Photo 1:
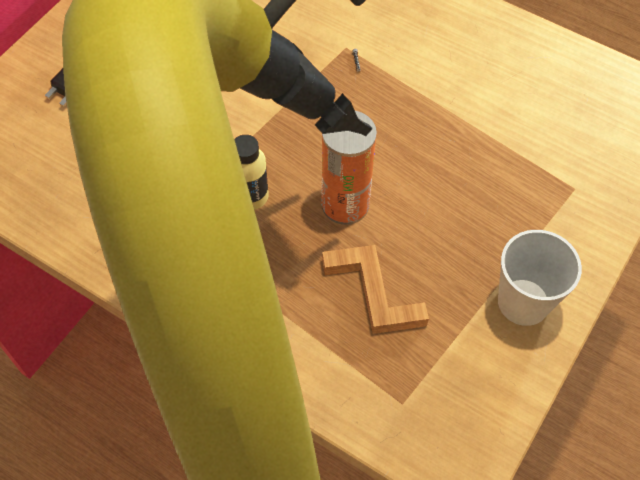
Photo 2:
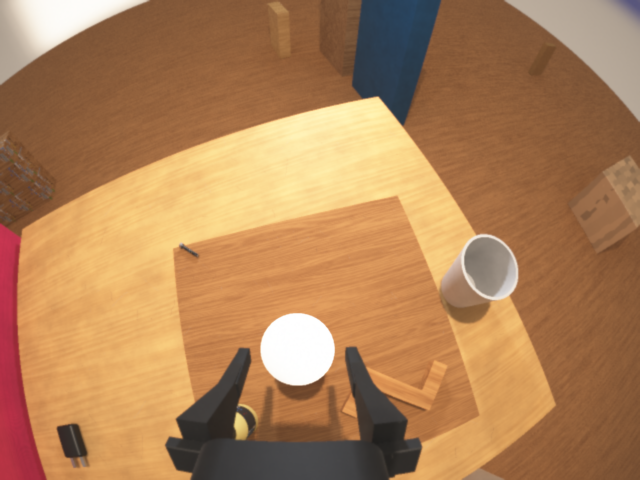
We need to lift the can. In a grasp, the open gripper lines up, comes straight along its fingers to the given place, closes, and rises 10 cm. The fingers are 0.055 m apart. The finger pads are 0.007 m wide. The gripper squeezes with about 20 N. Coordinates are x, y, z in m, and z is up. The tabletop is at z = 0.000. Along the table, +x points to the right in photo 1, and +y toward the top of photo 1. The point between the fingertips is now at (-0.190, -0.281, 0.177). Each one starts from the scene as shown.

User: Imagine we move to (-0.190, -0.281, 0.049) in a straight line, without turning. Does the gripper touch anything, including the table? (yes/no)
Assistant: yes

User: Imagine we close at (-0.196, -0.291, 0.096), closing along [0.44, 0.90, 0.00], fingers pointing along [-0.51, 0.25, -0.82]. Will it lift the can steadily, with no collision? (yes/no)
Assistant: no

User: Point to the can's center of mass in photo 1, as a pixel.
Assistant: (347, 170)

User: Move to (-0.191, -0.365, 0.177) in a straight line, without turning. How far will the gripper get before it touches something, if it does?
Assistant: All the way

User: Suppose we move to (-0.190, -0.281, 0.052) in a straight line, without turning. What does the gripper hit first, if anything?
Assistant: The can

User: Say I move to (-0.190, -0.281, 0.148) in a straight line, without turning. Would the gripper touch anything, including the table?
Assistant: No.
